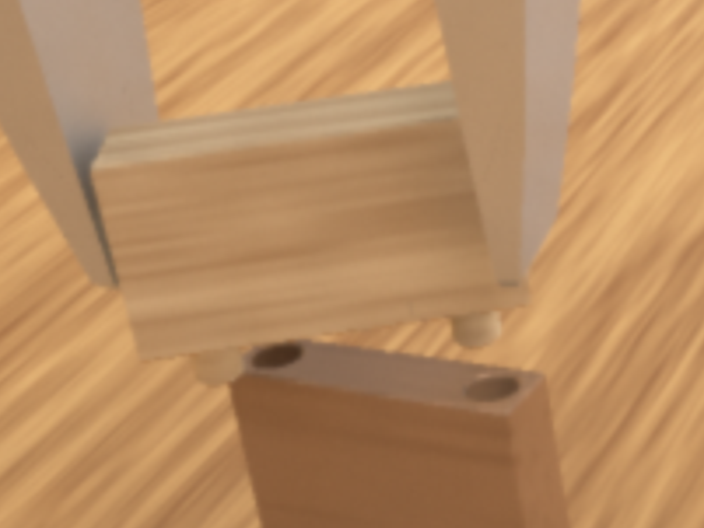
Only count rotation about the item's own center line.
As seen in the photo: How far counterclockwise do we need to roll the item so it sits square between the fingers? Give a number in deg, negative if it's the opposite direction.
-16
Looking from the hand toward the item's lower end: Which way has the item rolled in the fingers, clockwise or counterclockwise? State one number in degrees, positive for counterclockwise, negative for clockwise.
16
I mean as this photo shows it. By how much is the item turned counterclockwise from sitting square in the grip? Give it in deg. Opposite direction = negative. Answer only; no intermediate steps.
16
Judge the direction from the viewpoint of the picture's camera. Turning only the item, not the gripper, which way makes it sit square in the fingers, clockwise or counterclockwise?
Clockwise
